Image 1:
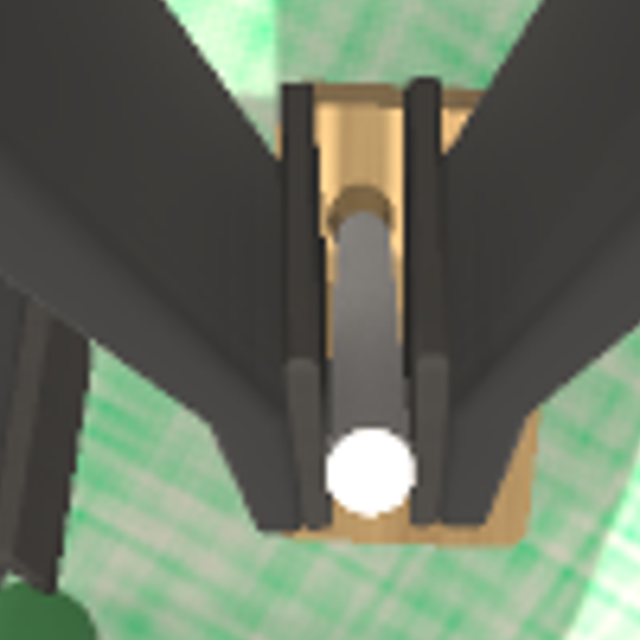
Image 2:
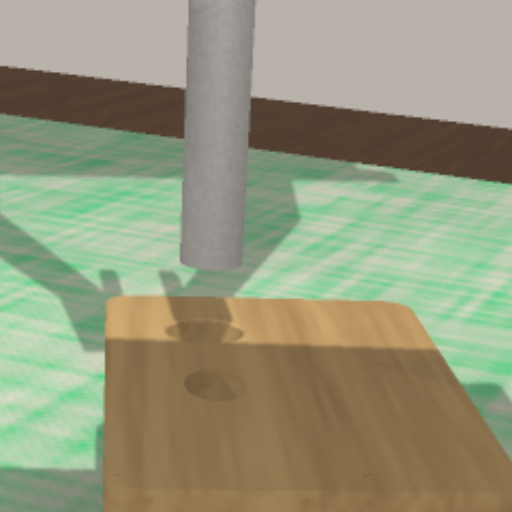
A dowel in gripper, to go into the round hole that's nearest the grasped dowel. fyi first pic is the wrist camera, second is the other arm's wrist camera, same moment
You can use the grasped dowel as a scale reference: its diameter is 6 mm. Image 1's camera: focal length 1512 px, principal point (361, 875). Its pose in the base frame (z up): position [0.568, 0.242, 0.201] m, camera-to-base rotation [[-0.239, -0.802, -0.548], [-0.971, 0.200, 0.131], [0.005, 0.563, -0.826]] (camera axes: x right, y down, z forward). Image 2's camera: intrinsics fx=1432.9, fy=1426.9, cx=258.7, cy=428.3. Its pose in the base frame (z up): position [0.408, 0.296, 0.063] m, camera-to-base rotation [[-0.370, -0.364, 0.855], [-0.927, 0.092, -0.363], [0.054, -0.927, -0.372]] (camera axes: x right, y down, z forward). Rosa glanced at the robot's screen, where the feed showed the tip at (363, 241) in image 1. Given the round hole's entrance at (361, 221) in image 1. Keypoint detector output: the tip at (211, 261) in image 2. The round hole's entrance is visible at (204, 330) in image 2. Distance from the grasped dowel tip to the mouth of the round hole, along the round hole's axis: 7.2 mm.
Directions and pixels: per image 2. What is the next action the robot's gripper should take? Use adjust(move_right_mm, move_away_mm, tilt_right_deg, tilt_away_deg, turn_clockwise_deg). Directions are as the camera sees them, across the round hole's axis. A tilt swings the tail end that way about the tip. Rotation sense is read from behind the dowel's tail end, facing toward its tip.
adjust(-0.3, 0.7, 0, 0, 0)
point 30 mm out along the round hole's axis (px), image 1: (362, 285)
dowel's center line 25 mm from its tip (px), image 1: (365, 299)
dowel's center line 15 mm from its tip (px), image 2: (217, 104)
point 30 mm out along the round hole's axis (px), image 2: (217, 15)
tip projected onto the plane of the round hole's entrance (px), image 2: (208, 332)
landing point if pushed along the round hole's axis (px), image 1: (363, 227)
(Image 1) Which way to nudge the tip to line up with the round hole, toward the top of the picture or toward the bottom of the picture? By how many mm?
up, 1 mm
